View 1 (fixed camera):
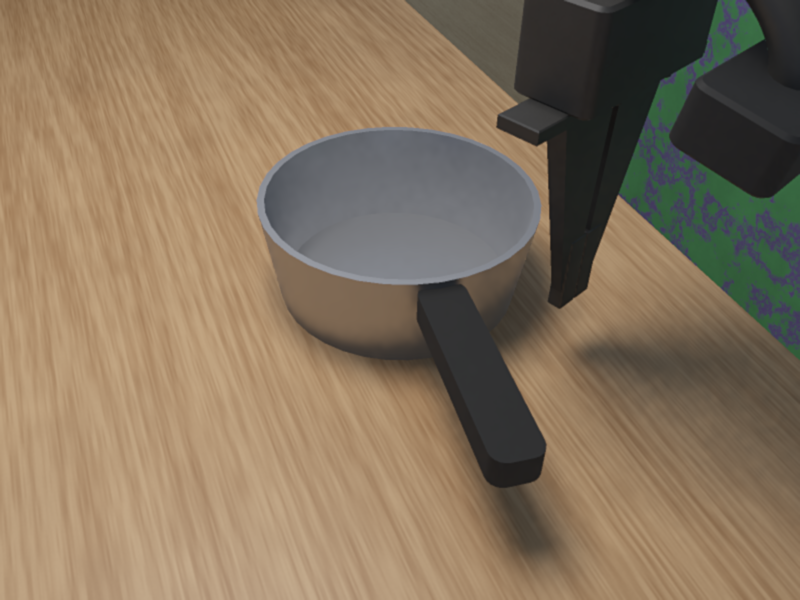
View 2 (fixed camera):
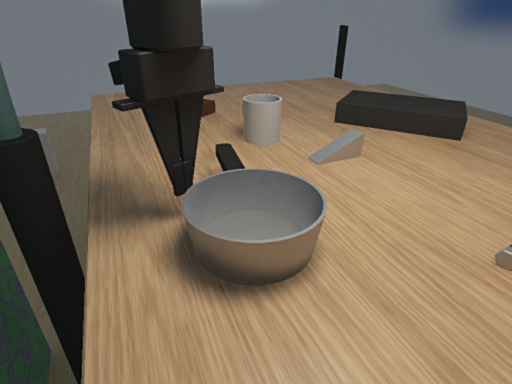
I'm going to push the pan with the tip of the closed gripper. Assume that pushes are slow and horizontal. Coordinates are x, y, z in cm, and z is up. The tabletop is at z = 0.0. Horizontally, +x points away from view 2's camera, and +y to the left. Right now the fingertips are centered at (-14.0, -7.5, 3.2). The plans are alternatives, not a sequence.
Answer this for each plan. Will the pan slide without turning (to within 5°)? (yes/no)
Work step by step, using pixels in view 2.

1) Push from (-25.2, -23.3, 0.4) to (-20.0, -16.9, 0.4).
Center of mass: (252, 223)
Path: (344, 284) to (268, 246)
Looking along the push, its line passes 0.4 cm left of the center of mass.
That leaves almost no lever to turn it.
Answer: yes

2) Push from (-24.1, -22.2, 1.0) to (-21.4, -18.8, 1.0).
Center of mass: (252, 223)
Path: (330, 270) to (289, 250)
Looking along the push, its line passes 0.2 cm left of the center of mass.
That leaves almost no lever to turn it.
Answer: yes

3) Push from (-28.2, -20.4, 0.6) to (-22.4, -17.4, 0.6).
Center of mass: (252, 223)
Path: (317, 310) to (275, 261)
The line of the push goes through the center of mass.
That leaves almost no lever to turn it.
Answer: yes

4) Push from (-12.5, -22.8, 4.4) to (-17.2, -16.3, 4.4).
Center of mass: (252, 223)
Path: (318, 178) to (263, 198)
Looking along the push, its line passes 0.2 cm right of the center of mass.
That leaves almost no lever to turn it.
Answer: yes
